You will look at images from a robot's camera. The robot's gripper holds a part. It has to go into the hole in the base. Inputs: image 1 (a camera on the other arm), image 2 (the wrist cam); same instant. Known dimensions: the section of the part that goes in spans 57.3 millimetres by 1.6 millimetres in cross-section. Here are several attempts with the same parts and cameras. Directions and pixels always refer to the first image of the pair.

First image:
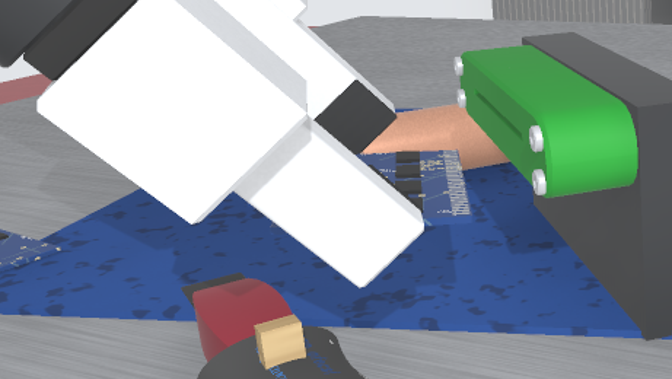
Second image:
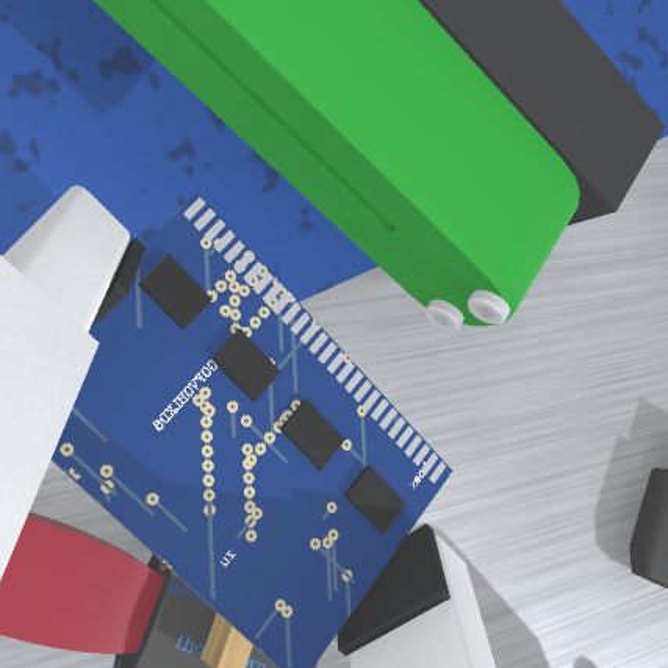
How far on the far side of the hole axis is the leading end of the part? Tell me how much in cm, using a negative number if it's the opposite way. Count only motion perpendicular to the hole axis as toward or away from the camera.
-2.98

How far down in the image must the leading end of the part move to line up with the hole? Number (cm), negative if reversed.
-1.65

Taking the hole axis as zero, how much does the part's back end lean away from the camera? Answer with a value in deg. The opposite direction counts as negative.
6.4

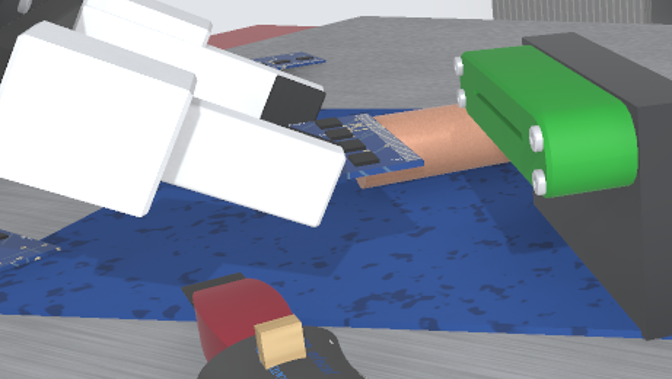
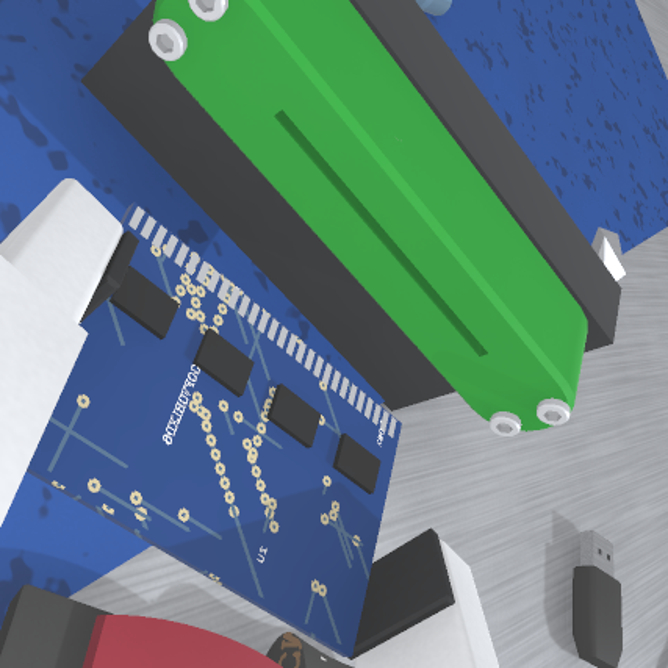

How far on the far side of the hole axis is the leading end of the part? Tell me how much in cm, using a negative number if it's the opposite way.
0.97

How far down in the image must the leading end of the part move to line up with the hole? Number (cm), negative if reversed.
-0.33

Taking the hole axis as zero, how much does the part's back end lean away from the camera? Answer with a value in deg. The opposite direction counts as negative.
-7.4

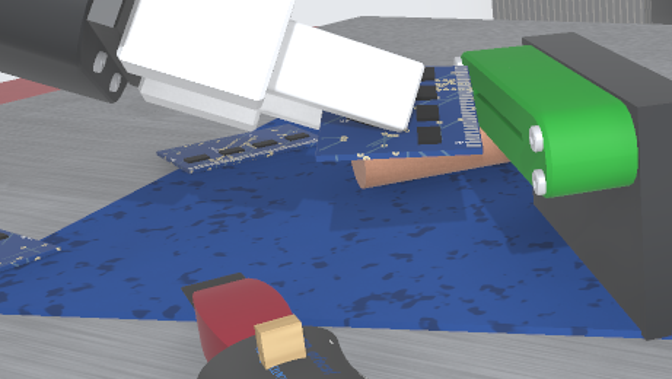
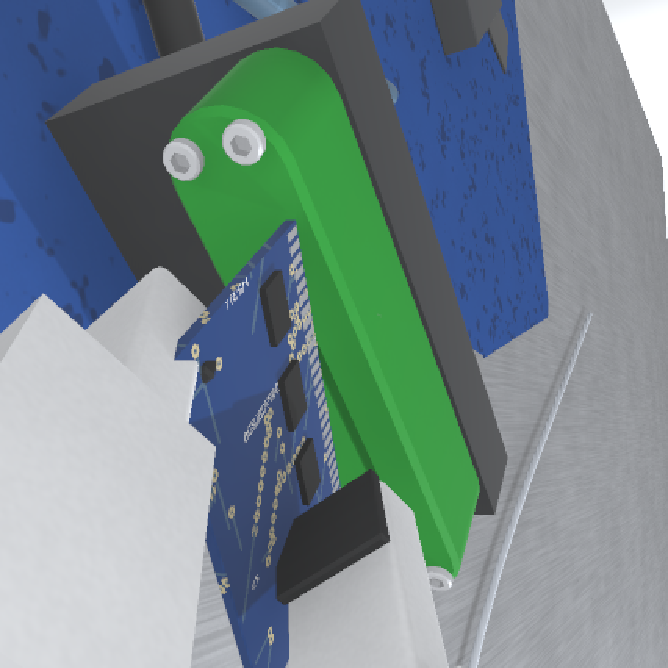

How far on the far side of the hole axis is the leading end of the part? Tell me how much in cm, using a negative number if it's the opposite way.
0.70

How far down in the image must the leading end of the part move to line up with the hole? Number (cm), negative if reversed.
0.23

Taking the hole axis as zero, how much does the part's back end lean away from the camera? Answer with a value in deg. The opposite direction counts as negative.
6.6

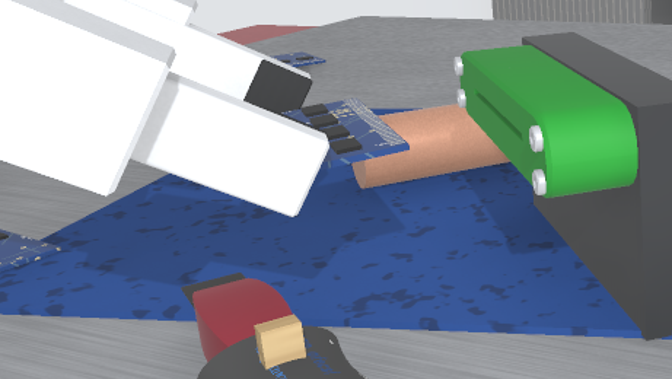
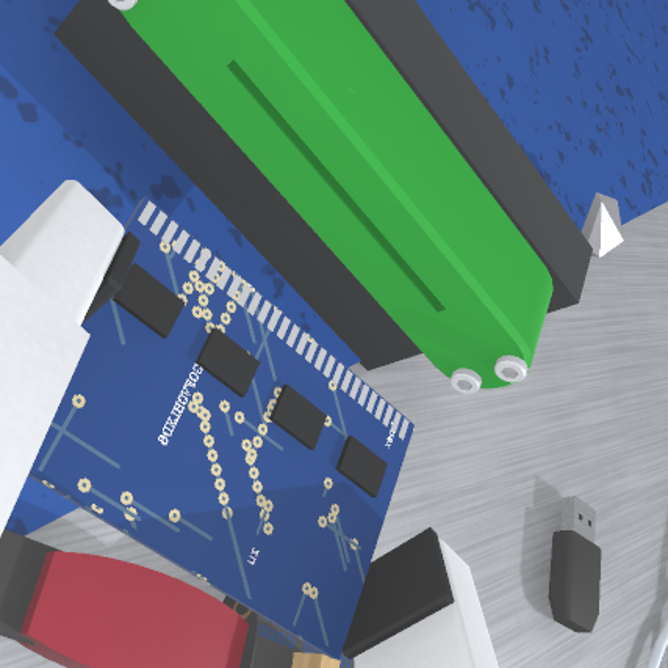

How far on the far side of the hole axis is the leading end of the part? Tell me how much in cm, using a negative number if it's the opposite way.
-0.22

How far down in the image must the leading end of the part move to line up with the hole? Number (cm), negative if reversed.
0.12

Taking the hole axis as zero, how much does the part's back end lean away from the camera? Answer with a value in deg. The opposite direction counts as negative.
-5.6

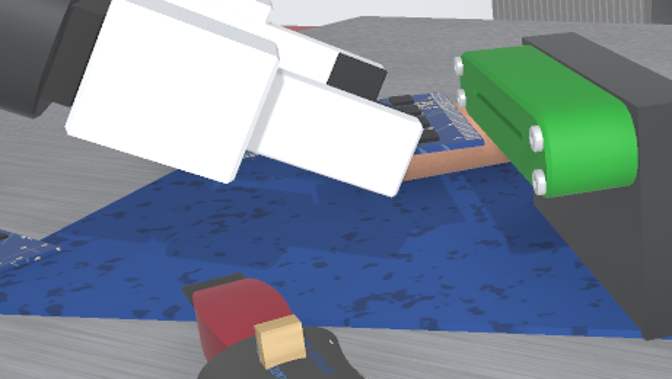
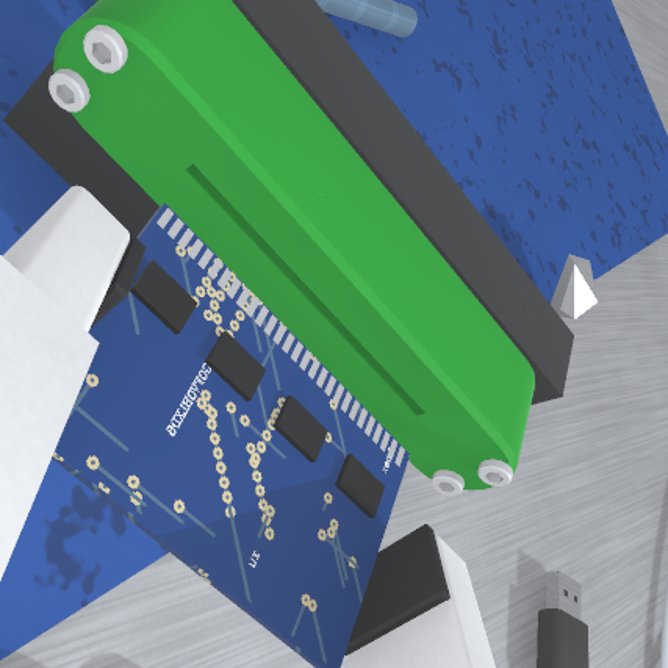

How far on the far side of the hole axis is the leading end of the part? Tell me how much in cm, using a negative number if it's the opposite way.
0.00

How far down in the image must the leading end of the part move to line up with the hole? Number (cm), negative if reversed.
0.00

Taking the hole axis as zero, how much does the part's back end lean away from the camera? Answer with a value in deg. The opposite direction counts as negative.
0.0
